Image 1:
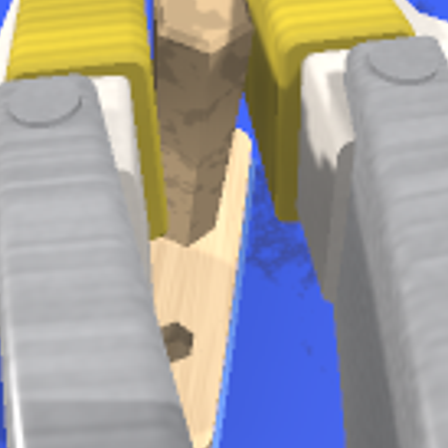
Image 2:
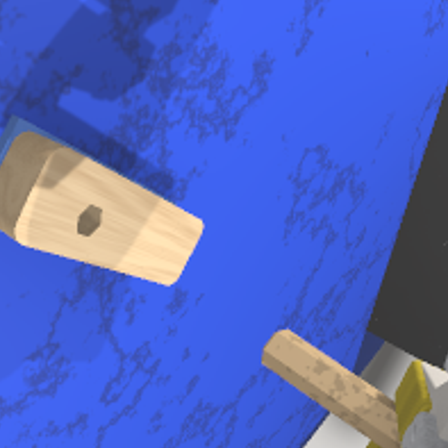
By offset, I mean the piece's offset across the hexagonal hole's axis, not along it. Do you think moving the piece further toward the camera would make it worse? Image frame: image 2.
No

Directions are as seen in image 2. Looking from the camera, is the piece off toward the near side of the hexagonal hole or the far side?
Far side

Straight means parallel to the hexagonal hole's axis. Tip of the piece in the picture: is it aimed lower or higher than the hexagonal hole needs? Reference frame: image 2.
higher

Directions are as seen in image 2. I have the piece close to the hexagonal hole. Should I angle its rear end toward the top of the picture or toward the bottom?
Top

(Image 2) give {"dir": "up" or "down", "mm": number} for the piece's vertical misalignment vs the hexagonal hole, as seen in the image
{"dir": "down", "mm": 4}

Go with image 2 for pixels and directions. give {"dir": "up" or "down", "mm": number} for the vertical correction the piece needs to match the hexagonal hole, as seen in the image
{"dir": "up", "mm": 4}

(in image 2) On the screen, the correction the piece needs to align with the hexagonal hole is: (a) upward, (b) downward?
(a) upward

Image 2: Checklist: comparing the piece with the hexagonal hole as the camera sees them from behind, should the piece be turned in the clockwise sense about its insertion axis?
Yes
